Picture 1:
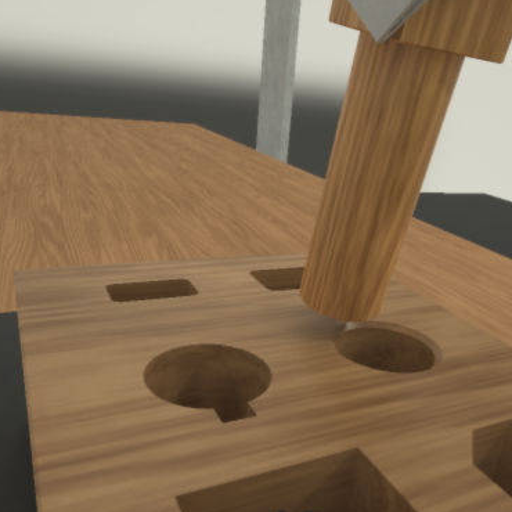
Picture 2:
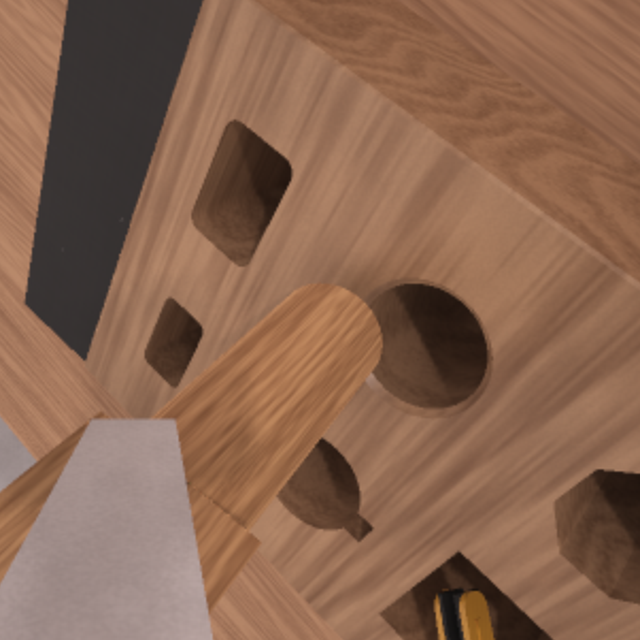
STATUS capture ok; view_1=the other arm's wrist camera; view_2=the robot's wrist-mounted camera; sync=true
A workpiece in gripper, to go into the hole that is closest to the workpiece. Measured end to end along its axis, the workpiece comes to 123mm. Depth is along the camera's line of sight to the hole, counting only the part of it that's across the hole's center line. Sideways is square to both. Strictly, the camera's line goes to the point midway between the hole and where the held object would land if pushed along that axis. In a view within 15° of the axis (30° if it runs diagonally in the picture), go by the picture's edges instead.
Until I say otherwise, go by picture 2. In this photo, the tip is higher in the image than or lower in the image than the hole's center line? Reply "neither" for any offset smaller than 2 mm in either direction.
higher
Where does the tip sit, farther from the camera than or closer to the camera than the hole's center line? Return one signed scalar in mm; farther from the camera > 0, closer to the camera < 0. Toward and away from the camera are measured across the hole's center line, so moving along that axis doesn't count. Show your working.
Picture 2: tip at [328, 335], hole at [417, 350]
Picture 1: tip at [339, 299], hole at [385, 344]
Let g be the gap along the axis, d the offset away from picture 2's camera, and s the offset downward in picture 2
s ≈ -17.0 mm
In picture 2 it looks 15.3 mm out along the axis: 0.56 g + 0.83 d + 0.06 s = 15.3
In picture 1 it looks 13.1 mm out along the axis: 0.9 g - 0.19 d - 0.38 s = 13.1
Solving: g = 10.1 mm, d = 12.9 mm
=> +12.9
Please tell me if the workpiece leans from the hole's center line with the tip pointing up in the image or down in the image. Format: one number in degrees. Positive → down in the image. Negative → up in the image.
-9
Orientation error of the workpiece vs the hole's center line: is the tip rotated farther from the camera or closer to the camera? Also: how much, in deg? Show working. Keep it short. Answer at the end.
If it were straight, the workpiece would be seen about 39° from end-on
It's seen about 35° from end-on
Its rear end leans 39 - 35 = 4° closer to the camera, so its tip points farther from the camera
=> 4 degrees farther
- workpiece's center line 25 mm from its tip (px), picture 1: [357, 236]
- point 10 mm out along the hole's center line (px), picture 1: [390, 318]
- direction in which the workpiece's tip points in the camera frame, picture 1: [-0.20, 0.83, 0.52]
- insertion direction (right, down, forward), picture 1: [-0.10, 0.90, 0.41]
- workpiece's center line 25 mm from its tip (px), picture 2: [287, 378]
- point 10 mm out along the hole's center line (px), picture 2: [399, 364]
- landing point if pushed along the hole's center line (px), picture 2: [347, 323]
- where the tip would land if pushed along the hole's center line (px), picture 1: [336, 323]
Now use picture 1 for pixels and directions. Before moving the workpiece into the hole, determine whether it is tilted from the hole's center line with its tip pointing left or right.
left
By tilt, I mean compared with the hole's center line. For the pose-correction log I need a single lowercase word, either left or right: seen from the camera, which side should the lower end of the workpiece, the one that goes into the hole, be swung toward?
right
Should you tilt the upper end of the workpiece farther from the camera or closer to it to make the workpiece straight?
farther
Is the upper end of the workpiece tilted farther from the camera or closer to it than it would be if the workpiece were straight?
closer
